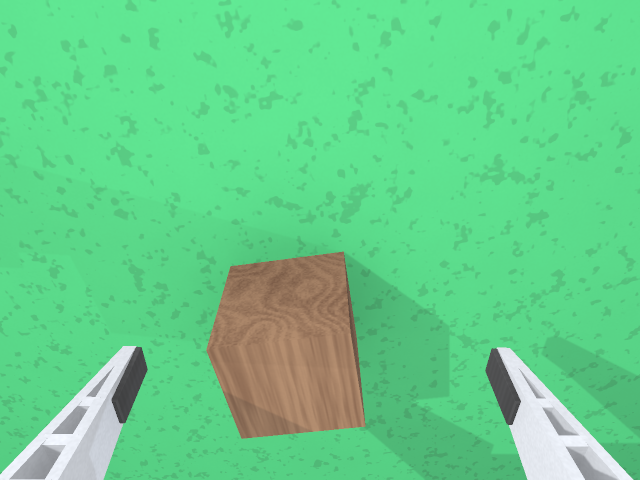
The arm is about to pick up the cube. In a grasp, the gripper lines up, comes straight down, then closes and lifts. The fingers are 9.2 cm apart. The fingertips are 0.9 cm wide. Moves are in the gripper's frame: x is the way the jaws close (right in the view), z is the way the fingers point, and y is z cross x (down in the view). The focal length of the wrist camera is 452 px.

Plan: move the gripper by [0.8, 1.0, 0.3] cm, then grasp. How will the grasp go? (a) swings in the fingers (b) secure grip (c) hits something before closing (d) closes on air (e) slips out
b

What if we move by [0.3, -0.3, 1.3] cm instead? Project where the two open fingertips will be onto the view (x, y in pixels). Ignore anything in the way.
[167, 317] and [485, 319]

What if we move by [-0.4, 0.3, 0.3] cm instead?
[134, 359] and [466, 360]

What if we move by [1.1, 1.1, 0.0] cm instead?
[192, 384] and [519, 386]
